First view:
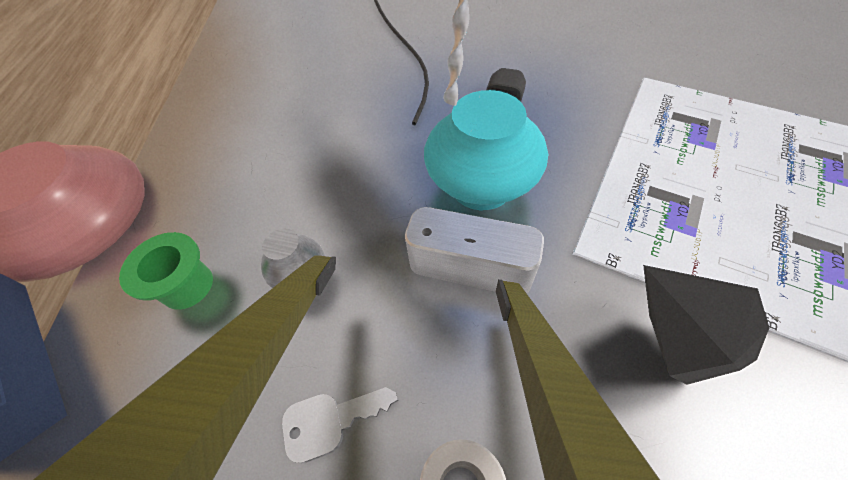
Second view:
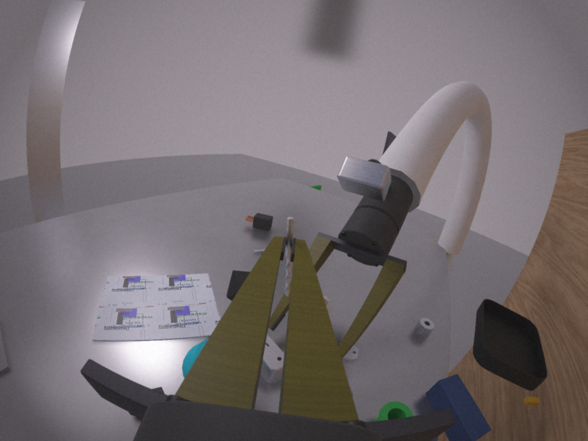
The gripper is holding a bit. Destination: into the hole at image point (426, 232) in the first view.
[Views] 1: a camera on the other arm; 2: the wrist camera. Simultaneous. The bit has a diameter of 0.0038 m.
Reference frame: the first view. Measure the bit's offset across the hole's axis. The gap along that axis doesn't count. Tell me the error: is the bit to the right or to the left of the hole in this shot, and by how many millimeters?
To the right, 9.3 millimeters
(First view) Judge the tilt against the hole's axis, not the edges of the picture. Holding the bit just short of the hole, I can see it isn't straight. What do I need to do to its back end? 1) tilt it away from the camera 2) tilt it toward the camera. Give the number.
2
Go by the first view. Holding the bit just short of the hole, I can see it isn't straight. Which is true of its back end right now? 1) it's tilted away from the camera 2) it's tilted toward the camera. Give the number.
1
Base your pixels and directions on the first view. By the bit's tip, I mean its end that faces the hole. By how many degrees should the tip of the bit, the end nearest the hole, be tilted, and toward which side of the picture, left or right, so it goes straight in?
7° to the right
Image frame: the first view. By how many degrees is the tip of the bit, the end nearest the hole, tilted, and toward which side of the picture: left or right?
7° to the left
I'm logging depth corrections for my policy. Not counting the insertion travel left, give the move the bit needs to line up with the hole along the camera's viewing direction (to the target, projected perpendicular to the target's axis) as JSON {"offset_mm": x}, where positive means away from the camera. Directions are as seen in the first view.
{"offset_mm": 4.4}
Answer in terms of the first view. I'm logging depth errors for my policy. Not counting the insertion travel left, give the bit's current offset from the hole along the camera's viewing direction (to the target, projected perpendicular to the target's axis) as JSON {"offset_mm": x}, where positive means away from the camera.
{"offset_mm": -4.4}
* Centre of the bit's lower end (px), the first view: (450, 102)
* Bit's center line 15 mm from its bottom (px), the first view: (457, 45)
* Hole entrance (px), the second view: (279, 358)
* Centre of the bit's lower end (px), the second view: (286, 294)
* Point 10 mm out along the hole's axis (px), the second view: (281, 352)
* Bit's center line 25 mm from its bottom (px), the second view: (288, 264)
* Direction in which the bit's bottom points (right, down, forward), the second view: [-0.05, 0.93, 0.35]
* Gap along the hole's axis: 65.8 mm
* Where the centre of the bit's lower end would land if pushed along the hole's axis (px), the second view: (273, 350)
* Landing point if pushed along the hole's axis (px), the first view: (450, 239)
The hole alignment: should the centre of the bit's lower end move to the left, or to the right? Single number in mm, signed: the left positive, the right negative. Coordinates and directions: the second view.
-6.5
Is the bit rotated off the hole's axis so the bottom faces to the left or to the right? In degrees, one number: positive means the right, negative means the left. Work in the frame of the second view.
8
